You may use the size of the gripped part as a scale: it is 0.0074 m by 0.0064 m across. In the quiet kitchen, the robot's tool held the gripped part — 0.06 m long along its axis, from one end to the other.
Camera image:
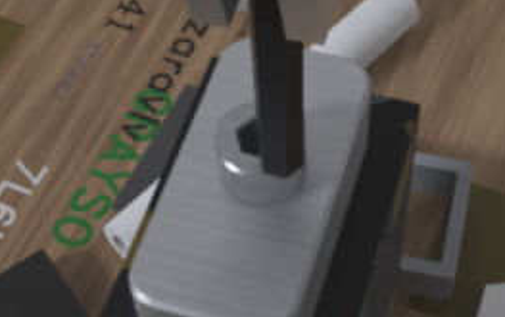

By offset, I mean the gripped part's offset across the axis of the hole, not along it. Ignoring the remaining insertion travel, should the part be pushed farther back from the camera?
Yes.
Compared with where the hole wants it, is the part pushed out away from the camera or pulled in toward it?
Pulled in
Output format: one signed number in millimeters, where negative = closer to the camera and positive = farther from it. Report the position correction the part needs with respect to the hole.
4.8
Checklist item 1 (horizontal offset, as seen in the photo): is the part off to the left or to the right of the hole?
Right
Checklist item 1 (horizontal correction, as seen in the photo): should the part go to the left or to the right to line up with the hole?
Left
